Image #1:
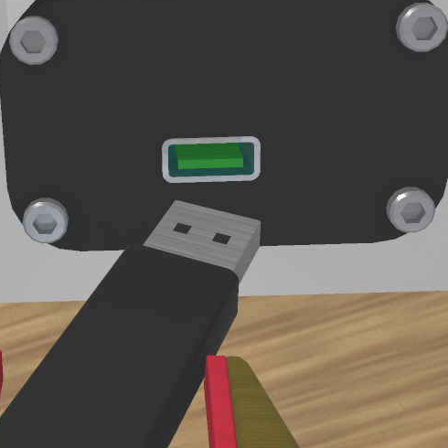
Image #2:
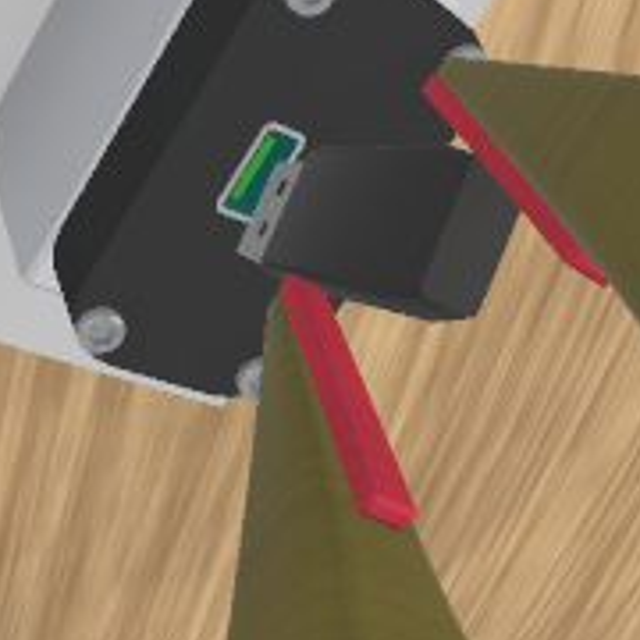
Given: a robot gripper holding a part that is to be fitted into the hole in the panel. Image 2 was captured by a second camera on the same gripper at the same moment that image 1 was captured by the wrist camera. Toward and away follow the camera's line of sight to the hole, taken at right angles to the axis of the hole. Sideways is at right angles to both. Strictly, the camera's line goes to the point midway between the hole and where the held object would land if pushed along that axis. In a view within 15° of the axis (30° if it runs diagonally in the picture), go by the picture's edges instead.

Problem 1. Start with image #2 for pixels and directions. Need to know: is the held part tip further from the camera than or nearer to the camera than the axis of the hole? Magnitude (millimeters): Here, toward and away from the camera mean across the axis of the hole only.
Nearer, 3.9 mm

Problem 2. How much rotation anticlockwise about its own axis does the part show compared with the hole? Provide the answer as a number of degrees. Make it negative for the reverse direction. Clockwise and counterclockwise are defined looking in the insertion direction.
-3

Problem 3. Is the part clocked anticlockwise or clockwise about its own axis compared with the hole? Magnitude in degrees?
Clockwise, 3°

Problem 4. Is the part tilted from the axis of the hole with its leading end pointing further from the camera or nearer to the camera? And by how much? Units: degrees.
Further, 24°

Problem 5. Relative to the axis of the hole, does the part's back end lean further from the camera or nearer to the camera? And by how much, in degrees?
Nearer, 24°

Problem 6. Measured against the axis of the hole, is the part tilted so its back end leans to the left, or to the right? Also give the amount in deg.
Right, 16°

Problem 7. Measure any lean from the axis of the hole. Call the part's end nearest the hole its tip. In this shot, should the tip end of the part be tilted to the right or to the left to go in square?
It should be tilted to the right.

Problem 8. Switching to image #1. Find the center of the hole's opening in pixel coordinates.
(211, 159)

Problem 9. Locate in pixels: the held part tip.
(217, 222)

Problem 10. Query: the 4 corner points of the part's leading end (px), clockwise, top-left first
(175, 198), (261, 219), (259, 247), (175, 225)

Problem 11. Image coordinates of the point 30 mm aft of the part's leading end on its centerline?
(118, 380)

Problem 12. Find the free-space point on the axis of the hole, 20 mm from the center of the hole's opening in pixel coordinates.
(225, 211)

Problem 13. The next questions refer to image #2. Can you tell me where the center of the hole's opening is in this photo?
(260, 173)

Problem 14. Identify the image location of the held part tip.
(271, 214)

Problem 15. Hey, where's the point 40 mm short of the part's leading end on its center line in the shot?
(429, 232)

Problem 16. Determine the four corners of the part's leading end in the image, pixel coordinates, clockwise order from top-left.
(276, 161), (307, 177), (266, 267), (235, 252)

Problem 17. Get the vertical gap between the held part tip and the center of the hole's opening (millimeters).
13.5 mm

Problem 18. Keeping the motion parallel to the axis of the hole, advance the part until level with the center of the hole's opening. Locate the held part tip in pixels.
(236, 160)

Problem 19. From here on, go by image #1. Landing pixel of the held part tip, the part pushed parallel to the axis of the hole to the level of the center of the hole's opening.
(208, 186)
